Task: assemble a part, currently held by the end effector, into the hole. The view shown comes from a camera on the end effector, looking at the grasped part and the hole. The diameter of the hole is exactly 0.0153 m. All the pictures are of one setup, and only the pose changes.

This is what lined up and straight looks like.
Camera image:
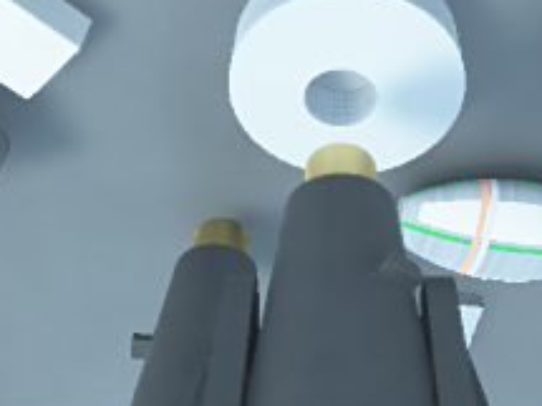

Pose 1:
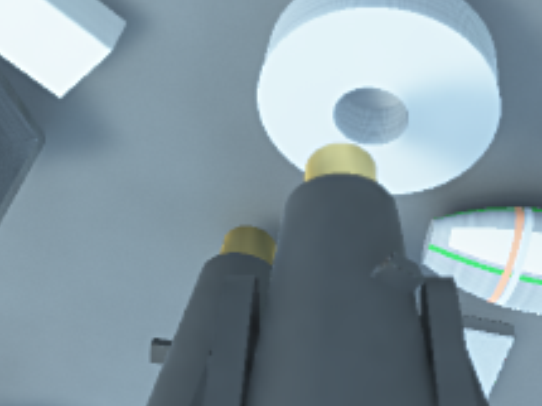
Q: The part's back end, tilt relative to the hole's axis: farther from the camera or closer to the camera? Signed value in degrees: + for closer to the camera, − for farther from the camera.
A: +0.7
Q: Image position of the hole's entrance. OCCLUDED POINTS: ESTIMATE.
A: (370, 117)
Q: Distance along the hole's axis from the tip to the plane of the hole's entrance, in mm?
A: 15 mm

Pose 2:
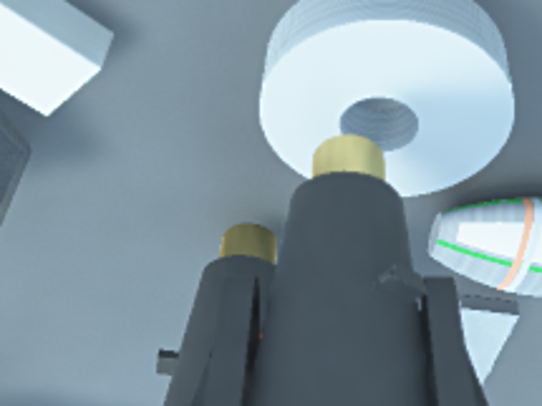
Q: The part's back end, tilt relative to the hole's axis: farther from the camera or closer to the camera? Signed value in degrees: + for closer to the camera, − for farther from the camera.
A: 0.0
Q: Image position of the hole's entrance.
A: (378, 125)
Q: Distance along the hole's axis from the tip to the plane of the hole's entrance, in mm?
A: 8 mm

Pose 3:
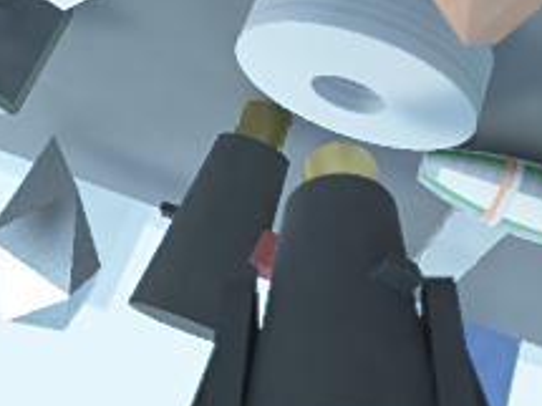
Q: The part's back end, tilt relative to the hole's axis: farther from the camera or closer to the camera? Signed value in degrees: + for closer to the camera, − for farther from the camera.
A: +29.4
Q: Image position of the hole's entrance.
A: (347, 95)
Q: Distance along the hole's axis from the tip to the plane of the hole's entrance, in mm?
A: 14 mm

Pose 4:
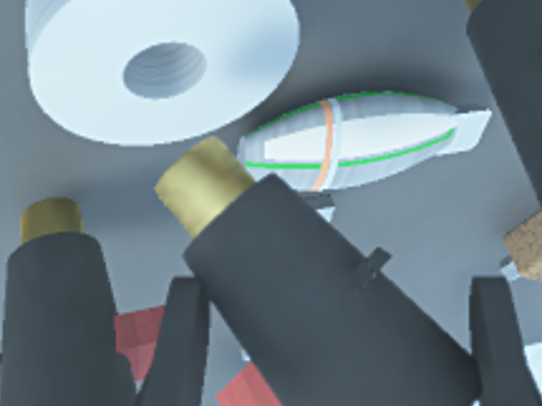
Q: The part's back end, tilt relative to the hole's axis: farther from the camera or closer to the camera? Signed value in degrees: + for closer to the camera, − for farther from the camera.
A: -21.3
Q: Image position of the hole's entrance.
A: (165, 71)
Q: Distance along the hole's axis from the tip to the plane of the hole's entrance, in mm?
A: 20 mm

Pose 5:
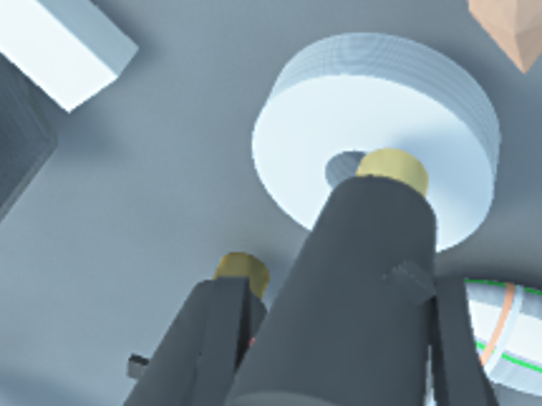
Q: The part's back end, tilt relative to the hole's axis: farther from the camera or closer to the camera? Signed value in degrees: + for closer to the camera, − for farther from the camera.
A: +3.4
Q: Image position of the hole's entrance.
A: (361, 179)
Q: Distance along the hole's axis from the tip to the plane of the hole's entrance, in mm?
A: 5 mm

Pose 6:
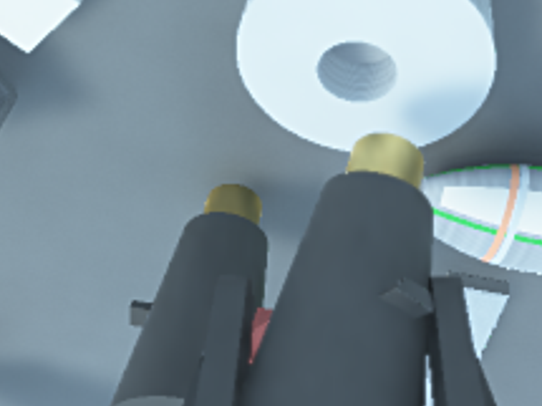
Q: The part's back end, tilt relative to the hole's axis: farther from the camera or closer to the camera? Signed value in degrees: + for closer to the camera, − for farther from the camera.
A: -5.4
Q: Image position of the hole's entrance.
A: (357, 72)
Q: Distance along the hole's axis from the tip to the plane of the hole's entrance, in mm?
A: 12 mm

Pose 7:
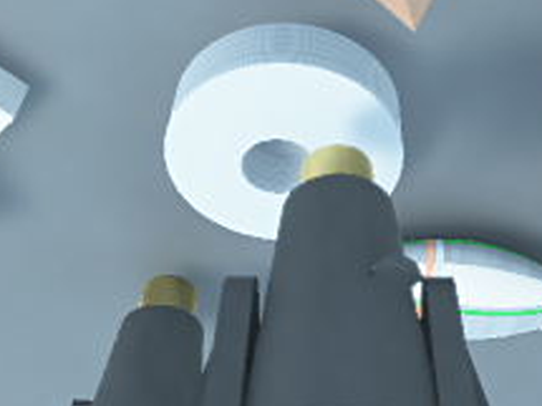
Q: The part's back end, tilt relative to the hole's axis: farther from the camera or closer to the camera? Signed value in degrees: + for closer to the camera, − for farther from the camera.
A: +1.1
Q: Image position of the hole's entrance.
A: (278, 167)
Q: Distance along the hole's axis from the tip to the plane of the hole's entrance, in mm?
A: 11 mm
